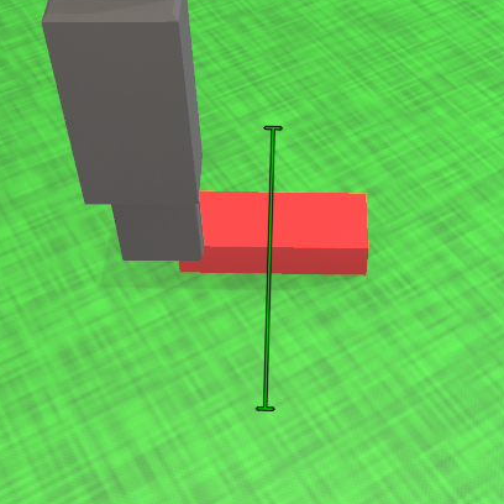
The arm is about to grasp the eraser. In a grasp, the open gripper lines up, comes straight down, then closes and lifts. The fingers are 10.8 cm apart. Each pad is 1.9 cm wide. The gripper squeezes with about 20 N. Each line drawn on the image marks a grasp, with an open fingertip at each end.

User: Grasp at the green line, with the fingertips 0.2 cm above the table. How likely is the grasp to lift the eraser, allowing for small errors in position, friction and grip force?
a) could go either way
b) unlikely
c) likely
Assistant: c
